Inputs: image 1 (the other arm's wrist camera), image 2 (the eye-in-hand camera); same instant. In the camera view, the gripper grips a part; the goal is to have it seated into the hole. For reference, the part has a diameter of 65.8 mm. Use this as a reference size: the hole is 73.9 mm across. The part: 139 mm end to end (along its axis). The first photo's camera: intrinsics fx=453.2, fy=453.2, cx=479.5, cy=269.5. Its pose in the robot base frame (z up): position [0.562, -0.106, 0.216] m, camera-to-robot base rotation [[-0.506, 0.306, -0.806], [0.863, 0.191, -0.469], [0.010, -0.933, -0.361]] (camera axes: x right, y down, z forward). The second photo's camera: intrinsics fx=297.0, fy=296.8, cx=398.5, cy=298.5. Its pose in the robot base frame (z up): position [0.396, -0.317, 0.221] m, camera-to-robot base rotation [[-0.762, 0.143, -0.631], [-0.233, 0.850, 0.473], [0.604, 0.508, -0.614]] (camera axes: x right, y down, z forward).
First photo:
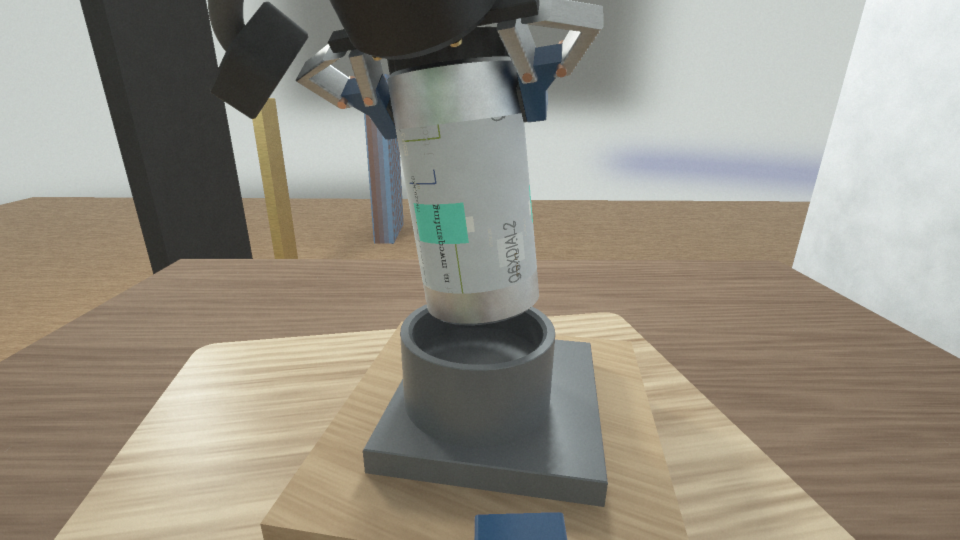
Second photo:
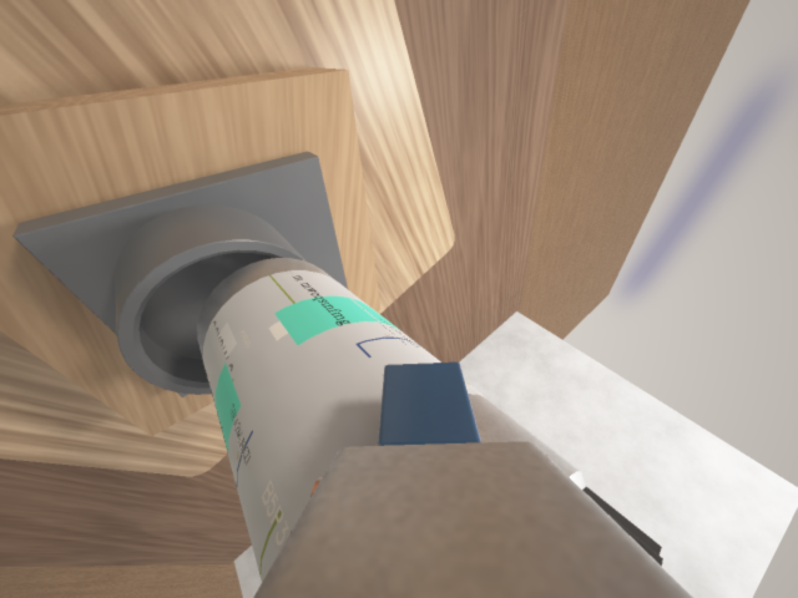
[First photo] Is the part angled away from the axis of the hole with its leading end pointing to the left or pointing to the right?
right
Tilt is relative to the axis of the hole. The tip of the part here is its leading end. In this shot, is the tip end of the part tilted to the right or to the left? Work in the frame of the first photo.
It's tilted to the right.
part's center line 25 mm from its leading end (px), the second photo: x=296, y=348
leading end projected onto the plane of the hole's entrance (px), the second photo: x=271, y=312
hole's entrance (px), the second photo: x=241, y=325
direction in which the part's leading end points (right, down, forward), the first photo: [0.12, 0.94, 0.33]
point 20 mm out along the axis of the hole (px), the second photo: x=254, y=350
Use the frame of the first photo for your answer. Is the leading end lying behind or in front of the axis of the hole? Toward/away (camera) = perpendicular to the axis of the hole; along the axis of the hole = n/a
behind
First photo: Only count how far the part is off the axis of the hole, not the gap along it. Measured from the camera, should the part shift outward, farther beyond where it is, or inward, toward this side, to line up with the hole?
Inward
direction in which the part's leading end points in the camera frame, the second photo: [-0.60, -0.40, 0.69]
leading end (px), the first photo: x=483, y=301
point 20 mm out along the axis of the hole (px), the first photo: x=478, y=294
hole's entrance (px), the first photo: x=477, y=326
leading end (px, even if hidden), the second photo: x=278, y=321
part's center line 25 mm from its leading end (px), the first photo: x=478, y=261
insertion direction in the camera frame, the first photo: [-0.01, 0.93, 0.36]
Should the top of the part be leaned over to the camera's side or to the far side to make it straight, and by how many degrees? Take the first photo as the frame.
To the camera's side, 2 degrees.
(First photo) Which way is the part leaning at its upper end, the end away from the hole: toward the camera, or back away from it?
Back away from it
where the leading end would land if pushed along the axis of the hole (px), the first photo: x=483, y=314
